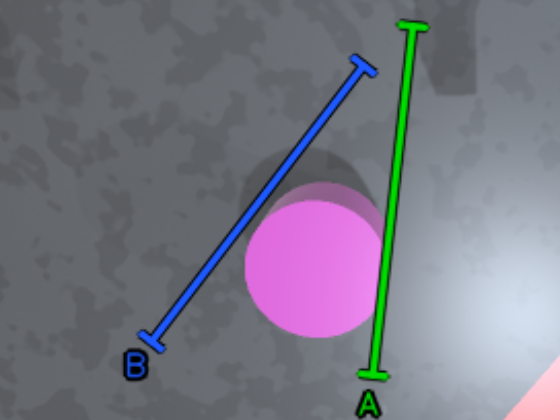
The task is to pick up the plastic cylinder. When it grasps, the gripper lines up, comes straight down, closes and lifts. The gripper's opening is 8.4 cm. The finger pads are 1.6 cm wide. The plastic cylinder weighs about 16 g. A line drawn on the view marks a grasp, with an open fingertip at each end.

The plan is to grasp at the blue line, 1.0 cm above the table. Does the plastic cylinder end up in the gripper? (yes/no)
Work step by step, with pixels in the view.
Open fingertips: [151, 341] and [363, 65]
Way in: clear.
The fingers overlap it by 1.2 cm from their tips.
They meet a corner or a slope.
That's too steep for friction to hold.
Answer: no
